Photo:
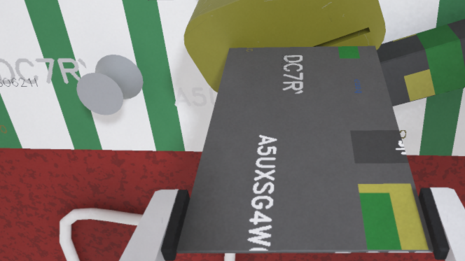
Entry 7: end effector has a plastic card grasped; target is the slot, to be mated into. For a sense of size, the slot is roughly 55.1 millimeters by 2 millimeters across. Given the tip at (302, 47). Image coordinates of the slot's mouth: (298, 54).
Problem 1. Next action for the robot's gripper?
Turn the plastic card 21° counterclockwise, as seen from its back end. Shift the plastic card 1 mm left and 3 mm to the far side. Then slide it straight in.
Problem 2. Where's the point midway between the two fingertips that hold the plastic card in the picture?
(303, 193)
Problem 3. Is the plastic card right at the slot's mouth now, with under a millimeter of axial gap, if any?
Yes
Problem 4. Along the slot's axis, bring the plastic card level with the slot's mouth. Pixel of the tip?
(302, 47)
